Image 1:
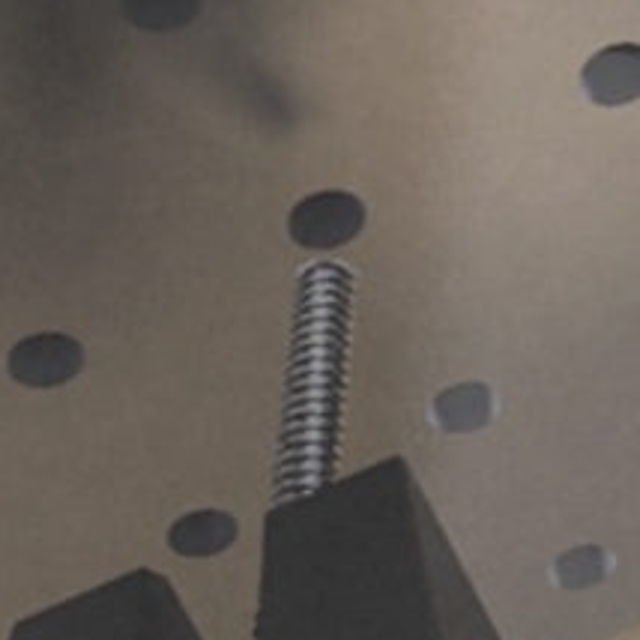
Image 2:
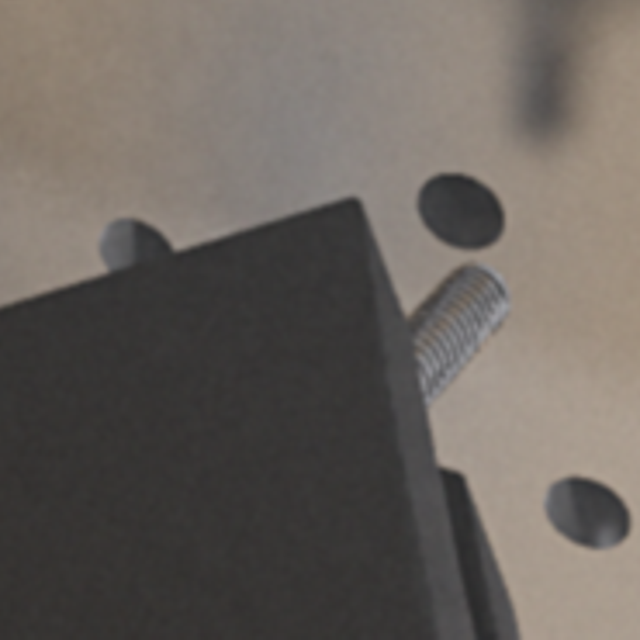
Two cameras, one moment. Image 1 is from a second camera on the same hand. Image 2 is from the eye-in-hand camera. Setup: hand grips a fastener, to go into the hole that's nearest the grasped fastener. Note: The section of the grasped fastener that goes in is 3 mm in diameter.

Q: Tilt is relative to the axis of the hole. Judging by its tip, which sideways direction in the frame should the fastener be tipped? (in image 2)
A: Left

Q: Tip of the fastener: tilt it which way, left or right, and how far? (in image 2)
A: 11° to the left

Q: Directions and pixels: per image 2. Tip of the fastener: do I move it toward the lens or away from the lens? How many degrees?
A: Toward the lens, 14°

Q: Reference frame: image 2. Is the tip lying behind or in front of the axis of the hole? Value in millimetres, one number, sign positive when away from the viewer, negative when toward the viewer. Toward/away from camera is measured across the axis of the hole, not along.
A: -1.5

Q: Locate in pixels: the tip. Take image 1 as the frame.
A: (328,275)

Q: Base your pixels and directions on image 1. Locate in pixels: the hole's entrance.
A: (326,220)

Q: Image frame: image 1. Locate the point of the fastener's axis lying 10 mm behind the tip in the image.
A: (307,464)

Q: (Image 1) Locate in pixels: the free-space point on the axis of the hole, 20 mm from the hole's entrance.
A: (410,554)

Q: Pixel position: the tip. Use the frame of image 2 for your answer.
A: (479,294)

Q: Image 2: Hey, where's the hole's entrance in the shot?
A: (461,211)

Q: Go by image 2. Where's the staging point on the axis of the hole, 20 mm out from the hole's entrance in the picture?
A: (322,544)

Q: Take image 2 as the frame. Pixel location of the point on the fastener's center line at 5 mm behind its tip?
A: (436,341)

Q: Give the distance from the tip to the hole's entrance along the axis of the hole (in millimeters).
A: 5.9 mm

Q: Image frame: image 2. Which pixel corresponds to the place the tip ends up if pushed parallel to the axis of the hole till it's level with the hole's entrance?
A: (513,207)

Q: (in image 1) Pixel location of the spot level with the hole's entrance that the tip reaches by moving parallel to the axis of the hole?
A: (306,188)
